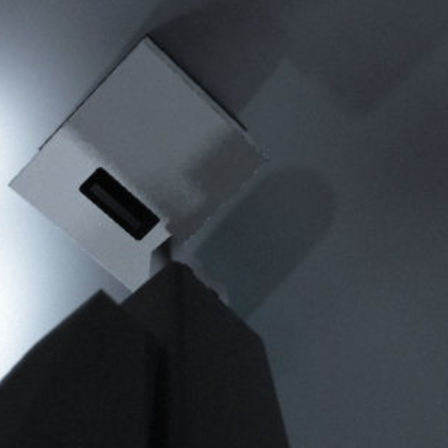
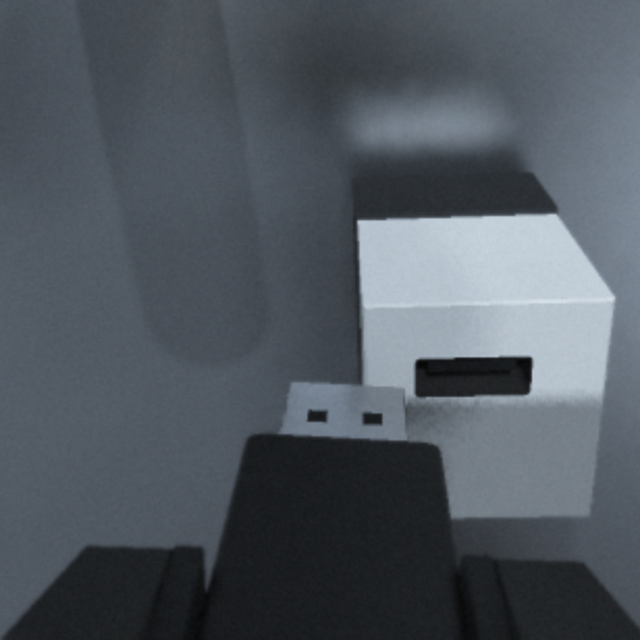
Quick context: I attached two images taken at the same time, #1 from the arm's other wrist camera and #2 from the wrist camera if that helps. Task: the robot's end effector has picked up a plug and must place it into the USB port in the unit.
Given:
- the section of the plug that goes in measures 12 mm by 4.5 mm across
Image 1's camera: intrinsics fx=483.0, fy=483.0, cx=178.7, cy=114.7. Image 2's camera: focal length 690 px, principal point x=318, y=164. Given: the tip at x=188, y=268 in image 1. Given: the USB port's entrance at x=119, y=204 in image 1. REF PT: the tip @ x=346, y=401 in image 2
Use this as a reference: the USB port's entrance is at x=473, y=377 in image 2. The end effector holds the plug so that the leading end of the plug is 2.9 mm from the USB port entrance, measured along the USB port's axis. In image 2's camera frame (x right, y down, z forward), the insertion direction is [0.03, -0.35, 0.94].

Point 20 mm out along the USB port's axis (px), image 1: x=104, y=269
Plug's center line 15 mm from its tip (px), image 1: x=192, y=340
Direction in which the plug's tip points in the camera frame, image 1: [-0.01, -0.26, 0.96]
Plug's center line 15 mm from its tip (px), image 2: x=340, y=509
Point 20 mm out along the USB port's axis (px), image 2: x=518, y=534
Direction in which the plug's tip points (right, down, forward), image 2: [0.07, -0.28, 0.96]
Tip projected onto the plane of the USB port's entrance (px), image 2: x=345, y=383
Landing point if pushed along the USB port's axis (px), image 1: x=187, y=259

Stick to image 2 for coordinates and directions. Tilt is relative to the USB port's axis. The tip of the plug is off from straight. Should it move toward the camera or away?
toward

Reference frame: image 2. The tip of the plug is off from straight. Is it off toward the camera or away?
away

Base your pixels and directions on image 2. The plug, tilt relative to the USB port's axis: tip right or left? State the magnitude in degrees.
2° right

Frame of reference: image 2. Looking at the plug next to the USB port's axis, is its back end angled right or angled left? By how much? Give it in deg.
2° left

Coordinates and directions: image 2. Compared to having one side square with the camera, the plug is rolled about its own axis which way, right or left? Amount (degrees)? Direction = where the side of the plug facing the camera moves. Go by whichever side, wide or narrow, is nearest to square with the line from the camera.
1° left

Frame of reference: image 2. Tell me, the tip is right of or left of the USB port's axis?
Left

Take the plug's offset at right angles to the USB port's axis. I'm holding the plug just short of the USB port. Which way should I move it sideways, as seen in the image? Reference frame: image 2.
Right.

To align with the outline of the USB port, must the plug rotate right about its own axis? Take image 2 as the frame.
No

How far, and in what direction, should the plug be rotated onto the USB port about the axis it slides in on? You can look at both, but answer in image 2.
3 degrees counterclockwise
